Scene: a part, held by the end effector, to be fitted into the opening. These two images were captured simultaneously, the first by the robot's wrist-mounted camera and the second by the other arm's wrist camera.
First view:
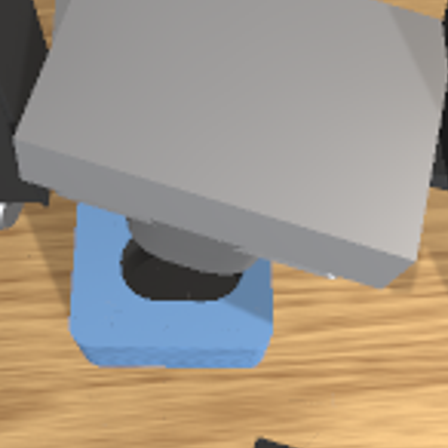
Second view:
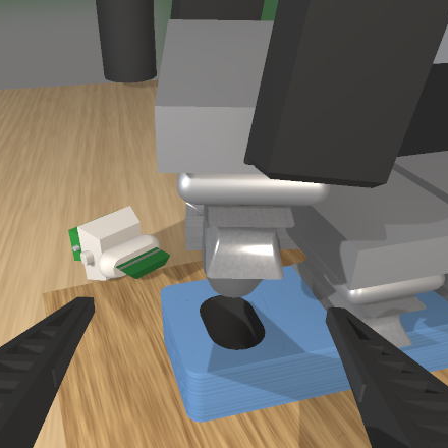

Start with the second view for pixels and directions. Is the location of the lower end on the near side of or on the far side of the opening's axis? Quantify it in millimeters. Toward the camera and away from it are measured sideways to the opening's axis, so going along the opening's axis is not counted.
near side, 3 mm

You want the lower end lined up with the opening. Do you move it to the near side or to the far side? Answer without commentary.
far side

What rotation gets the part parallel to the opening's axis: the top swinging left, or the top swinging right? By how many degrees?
left, 3 degrees

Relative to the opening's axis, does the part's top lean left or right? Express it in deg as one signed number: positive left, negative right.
-3

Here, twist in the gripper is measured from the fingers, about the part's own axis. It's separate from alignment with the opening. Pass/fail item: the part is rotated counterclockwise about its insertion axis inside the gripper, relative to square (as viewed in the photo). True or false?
False

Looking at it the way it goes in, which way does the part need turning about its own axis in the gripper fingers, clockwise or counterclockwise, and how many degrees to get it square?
16° counterclockwise

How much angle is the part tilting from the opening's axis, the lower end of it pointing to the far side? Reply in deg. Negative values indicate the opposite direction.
+7

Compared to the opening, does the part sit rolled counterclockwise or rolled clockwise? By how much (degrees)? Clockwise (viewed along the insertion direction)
clockwise, 15 degrees

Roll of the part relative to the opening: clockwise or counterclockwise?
clockwise
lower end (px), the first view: (192, 235)
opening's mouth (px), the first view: (182, 263)
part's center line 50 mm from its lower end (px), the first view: (231, 128)
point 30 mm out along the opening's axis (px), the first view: (179, 218)
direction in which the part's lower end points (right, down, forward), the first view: [-0.10, 0.36, 0.93]
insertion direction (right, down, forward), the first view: [0.04, 0.36, 0.93]
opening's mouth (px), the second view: (231, 320)
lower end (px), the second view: (231, 272)
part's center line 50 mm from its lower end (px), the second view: (247, 122)
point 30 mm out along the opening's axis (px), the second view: (234, 249)
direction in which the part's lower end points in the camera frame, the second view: [-0.01, 0.70, 0.71]
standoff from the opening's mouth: 23 mm
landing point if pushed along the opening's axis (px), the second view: (229, 325)
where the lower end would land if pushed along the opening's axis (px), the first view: (192, 268)
